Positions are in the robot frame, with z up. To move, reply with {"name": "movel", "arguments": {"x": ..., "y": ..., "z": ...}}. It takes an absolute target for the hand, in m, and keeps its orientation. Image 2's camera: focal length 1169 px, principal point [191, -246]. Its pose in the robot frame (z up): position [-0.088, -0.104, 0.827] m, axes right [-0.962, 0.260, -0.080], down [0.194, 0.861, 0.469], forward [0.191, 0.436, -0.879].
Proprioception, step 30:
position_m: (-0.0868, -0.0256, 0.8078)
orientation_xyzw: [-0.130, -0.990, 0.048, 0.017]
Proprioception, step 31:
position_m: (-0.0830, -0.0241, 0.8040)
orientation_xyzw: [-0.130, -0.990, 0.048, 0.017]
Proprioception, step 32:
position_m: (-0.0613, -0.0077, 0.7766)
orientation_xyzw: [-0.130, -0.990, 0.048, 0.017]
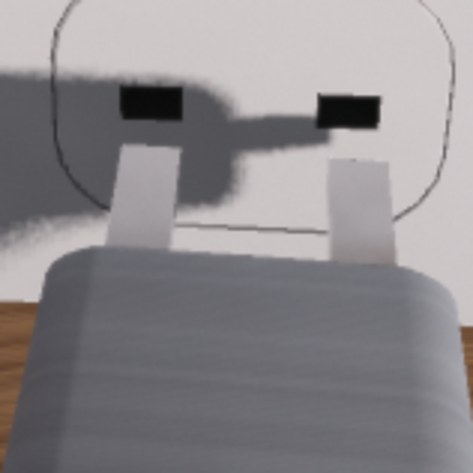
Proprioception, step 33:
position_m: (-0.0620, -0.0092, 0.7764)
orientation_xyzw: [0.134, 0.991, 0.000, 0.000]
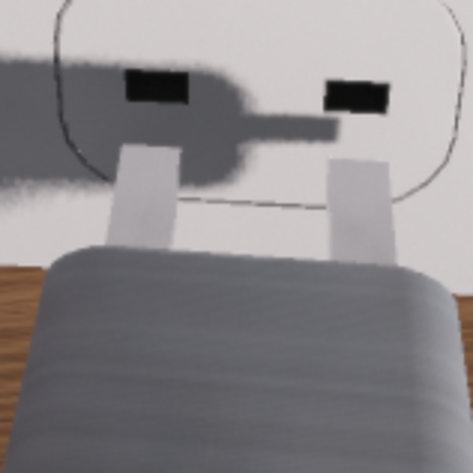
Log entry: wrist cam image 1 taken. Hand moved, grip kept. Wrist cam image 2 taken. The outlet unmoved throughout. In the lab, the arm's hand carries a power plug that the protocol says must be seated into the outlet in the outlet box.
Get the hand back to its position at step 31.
{"name": "movel", "arguments": {"x": -0.0830, "y": -0.0241, "z": 0.8040}}

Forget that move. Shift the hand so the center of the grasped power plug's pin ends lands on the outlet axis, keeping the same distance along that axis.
{"name": "movel", "arguments": {"x": -0.0631, "y": -0.0136, "z": 0.7764}}

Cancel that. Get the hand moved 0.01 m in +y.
{"name": "movel", "arguments": {"x": -0.0620, "y": 0.0008, "z": 0.7764}}
